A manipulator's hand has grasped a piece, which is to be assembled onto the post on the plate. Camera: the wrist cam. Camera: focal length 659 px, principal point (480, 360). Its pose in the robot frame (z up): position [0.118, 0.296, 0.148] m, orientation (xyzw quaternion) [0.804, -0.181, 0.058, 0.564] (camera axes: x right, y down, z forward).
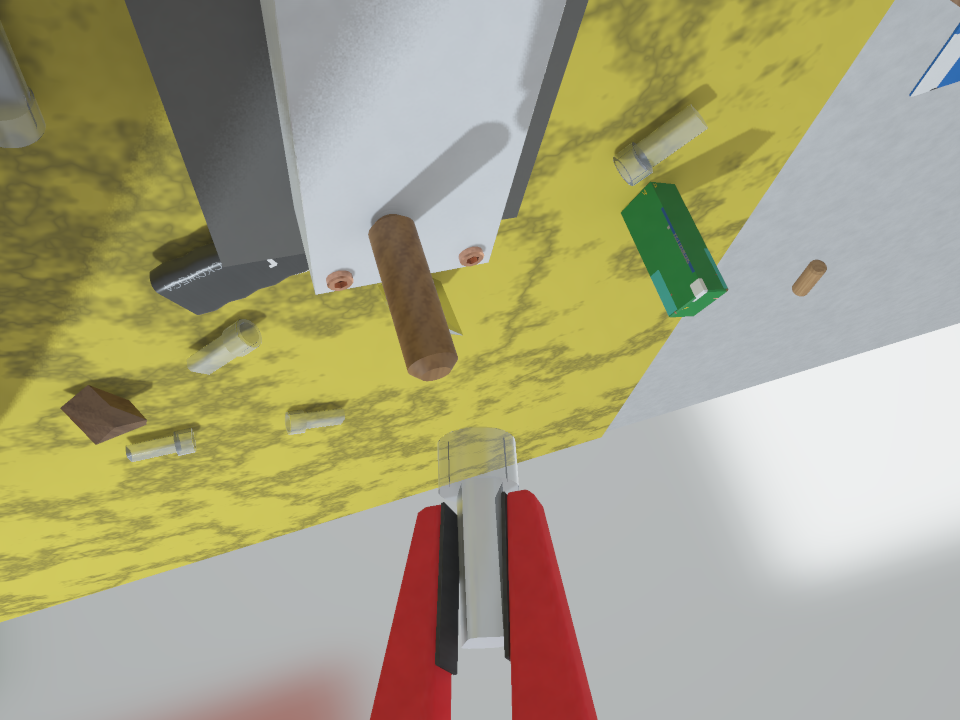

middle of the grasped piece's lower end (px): (476, 442)
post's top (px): (435, 374)
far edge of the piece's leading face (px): (478, 456)
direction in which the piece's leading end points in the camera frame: [-0.05, -0.86, 0.50]
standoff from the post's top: 13 mm
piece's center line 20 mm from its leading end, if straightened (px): (511, 552)
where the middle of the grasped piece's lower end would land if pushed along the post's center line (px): (455, 375)
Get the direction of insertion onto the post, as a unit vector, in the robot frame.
[0.00, 0.00, -1.00]
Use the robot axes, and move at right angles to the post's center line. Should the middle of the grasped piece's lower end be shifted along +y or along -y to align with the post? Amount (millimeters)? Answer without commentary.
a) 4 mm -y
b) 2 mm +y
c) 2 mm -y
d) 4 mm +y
d
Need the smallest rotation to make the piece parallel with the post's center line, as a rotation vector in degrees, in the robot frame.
[12, 12, 0]
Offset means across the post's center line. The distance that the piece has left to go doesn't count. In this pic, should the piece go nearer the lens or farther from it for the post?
Nearer
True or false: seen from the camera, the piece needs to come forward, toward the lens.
True
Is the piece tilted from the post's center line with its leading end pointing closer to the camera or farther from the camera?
farther
